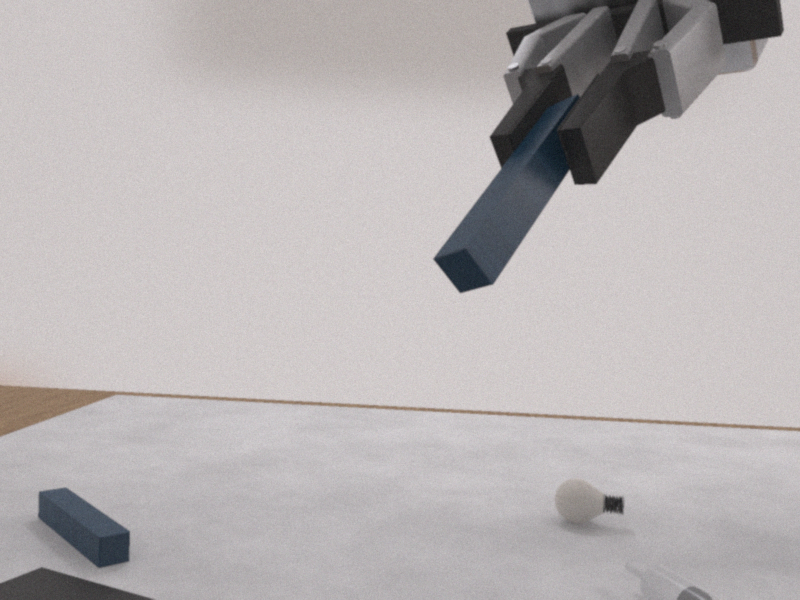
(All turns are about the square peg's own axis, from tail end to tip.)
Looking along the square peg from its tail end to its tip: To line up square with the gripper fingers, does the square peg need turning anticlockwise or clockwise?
Anticlockwise

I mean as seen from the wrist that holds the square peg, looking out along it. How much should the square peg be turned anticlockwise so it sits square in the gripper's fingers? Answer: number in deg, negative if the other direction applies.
18
